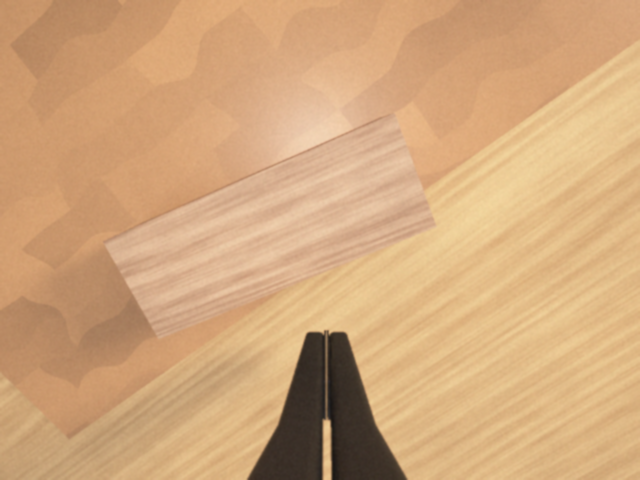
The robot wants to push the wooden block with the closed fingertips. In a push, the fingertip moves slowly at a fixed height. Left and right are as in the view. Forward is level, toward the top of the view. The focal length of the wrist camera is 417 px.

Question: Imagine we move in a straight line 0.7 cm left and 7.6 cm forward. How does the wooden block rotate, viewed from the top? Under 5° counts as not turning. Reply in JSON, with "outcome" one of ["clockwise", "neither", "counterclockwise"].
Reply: {"outcome": "counterclockwise"}

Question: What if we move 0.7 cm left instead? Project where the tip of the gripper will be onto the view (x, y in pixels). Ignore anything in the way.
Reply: (307, 345)

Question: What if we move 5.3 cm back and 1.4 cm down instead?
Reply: (326, 439)

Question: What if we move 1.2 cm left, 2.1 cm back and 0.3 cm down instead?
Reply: (296, 389)
